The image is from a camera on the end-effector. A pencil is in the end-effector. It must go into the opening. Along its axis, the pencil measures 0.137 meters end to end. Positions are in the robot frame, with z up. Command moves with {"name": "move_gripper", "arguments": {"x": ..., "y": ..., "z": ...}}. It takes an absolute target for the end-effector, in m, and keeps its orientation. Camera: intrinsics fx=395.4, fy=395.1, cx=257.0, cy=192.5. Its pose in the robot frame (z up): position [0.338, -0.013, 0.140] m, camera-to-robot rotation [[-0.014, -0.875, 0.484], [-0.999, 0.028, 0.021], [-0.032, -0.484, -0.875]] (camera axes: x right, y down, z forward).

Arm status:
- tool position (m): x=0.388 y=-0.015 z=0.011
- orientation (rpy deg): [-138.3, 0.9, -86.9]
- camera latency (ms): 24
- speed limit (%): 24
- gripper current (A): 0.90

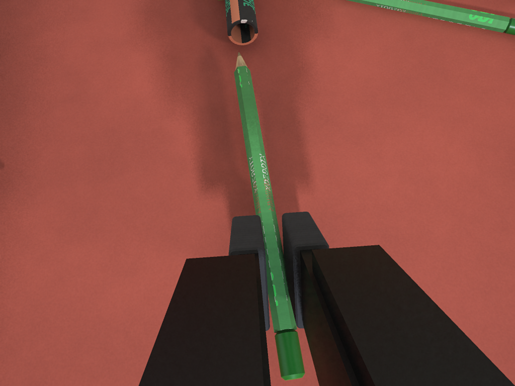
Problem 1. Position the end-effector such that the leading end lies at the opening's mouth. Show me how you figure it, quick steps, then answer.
Now at x=0.388 y=-0.015 z=0.011
Move by x=0.015 y=-0.002 z=-0.001
x: 0.388 + 0.015 = 0.403
y: -0.015 - 0.002 = -0.017
z: 0.011 - 0.001 = 0.010
So: {"name": "move_gripper", "arguments": {"x": 0.403, "y": -0.017, "z": 0.010}}
